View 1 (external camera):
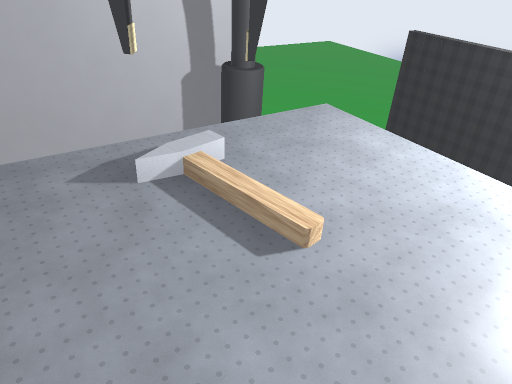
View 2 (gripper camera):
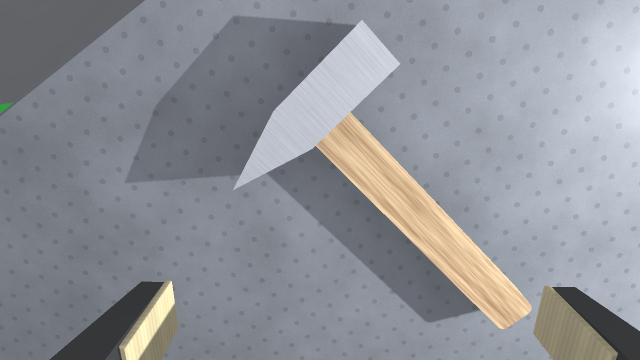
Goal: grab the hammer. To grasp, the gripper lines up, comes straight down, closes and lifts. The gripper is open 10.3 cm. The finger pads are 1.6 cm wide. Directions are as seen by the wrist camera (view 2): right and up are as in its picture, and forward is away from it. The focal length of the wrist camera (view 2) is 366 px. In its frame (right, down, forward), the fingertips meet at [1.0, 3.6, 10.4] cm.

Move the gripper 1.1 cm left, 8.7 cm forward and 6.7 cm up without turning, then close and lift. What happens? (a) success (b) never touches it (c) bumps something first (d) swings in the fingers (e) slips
b

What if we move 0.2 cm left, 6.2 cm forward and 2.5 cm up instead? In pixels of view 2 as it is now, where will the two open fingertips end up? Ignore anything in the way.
[226, 203] and [452, 206]

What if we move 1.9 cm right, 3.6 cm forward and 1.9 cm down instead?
[261, 323] and [530, 326]

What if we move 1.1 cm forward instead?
[189, 292] and [516, 296]
